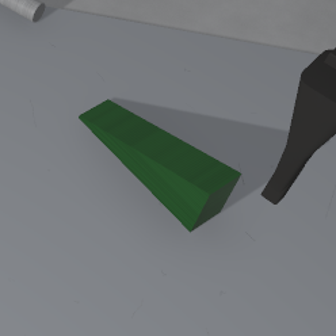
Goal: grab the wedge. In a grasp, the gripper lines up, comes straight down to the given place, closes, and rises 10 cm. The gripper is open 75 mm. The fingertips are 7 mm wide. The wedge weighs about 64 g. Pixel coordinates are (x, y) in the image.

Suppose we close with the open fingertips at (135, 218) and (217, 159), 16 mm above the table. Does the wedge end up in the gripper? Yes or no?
Yes
